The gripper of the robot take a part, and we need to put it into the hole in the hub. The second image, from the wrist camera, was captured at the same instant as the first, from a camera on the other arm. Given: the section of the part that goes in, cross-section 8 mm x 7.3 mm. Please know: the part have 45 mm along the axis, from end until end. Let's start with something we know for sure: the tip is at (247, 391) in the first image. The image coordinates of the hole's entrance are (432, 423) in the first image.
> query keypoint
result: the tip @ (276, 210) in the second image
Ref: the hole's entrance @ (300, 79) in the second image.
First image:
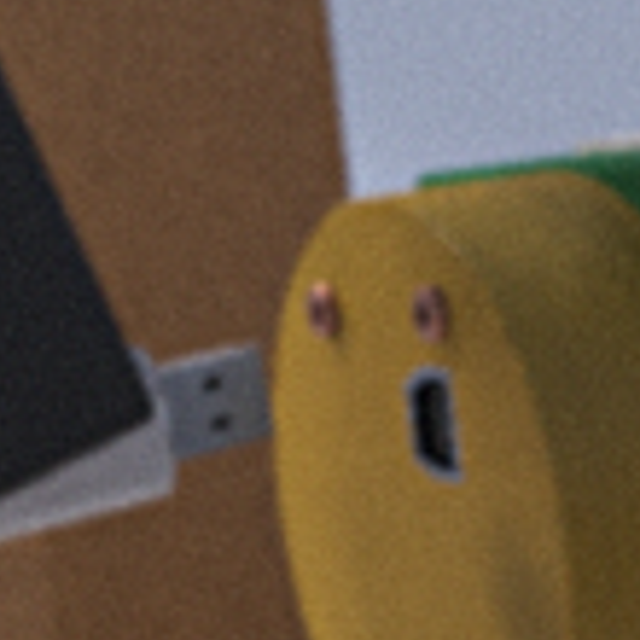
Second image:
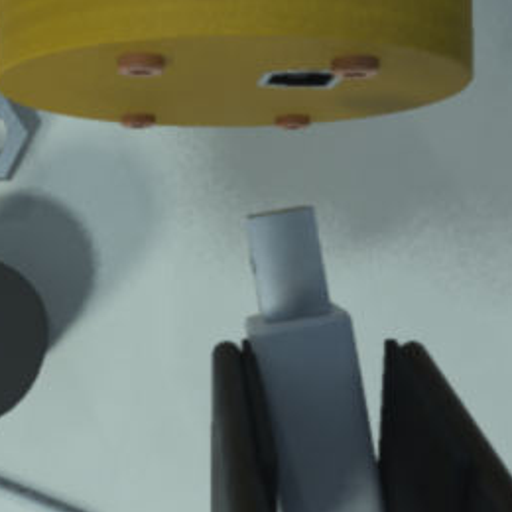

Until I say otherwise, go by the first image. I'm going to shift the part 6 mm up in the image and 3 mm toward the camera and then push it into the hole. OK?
No. That move goes the wrong way. Tilt the part's rear end 4° up in the image and 10° away from the camera, pivoting on its tip. Turn it 3° clockwise, as seen from its rear end. Move the part 6 mm down in the image and 3 mm toward the camera. Then slide it straight in.
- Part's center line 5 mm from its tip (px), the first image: (201, 403)
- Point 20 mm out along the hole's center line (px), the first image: (231, 458)
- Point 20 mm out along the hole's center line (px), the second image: (301, 246)
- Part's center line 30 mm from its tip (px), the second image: (321, 470)
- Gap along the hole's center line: 16 mm
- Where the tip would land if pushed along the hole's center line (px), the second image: (275, 69)
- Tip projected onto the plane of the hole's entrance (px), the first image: (406, 365)
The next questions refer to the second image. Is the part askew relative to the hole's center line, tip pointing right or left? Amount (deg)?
Left, 10°
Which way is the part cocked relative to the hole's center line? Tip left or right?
Left
